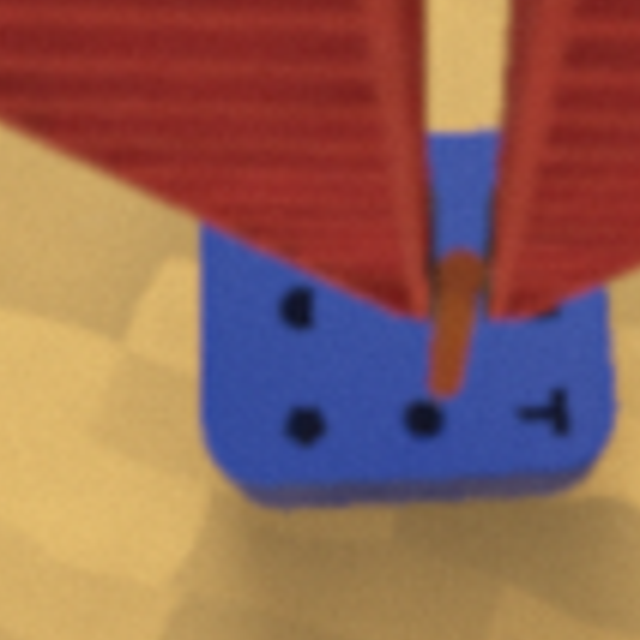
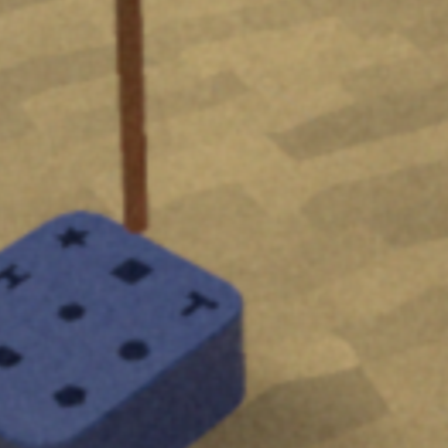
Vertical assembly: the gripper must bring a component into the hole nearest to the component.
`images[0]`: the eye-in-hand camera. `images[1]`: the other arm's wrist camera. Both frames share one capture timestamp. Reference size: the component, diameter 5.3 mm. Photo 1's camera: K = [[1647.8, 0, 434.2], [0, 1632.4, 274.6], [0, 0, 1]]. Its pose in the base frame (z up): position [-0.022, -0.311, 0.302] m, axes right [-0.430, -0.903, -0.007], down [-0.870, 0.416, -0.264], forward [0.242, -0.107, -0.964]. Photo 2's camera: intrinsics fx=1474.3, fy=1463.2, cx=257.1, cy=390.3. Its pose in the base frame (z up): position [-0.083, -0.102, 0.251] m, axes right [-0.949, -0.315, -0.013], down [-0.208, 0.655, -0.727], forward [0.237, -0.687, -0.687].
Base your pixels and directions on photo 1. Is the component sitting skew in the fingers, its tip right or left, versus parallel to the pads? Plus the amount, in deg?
Left, 2 degrees
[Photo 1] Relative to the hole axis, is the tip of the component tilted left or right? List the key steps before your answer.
Tip at (444, 381)
50 mm back along its center line: (455, 309)
If it were straight, that would be at (443, 297)
The difference has a component of 11.5 px right
At about 8.39 px/mm, that's 11.5 / 8.39 = 1.4 mm
Its rear end leans asin(1.4 / 50) = 2° that way, so its tip points left
=> Left
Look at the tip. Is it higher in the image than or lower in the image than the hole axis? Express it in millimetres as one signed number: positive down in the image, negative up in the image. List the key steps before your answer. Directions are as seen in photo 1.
Tip at (444, 381), hole at (424, 419)
Gap along the axis ≈ 33.1 mm
Pushed straight in, it lands at (444, 420)
Its miss has a component of 1.3 px down in the image
Scale that way ≈ 5.83 px/mm
Offset = 1.3 / 5.83 = 0.2 mm
=> 0.2
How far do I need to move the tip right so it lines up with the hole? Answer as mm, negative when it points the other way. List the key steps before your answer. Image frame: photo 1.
Tip at (444, 381), hole at (424, 419)
Gap along the axis ≈ 33.1 mm
Pushed straight in, it lands at (444, 420)
Its miss has a component of 20.7 px right
Scale that way ≈ 5.95 px/mm
Offset = 20.7 / 5.95 = 3.5 mm
=> -3.5
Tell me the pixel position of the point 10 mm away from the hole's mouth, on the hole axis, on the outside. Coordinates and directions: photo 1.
(423, 408)
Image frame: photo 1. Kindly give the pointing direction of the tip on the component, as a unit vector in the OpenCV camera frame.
[-0.02, 0.24, 0.97]
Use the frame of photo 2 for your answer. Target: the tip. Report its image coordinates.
(136, 226)
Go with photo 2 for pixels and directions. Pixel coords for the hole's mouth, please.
(134, 349)
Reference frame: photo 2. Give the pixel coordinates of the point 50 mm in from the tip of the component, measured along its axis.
(128, 15)
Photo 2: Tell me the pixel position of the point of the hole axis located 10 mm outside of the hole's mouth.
(131, 316)
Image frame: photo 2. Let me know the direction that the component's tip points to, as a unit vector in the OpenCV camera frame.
[-0.03, 0.73, 0.69]
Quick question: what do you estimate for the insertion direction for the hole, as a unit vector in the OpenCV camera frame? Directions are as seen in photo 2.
[0.01, 0.73, 0.69]
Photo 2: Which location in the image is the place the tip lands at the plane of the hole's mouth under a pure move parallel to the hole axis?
(146, 342)
